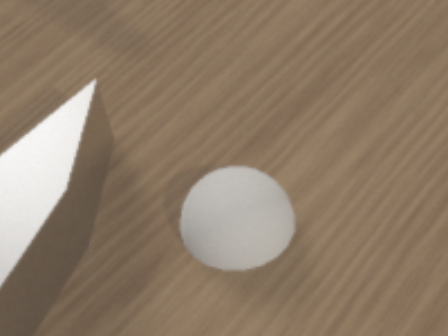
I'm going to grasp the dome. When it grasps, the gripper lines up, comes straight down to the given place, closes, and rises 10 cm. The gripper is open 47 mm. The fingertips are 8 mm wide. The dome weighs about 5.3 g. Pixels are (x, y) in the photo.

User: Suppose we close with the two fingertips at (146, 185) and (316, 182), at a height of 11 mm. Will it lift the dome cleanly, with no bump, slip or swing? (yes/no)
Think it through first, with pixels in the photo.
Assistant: Way in: clear.
The fingers overlap it by 5 mm from their tips.
They meet a corner or a slope.
That's too steep for friction to hold.
Answer: no
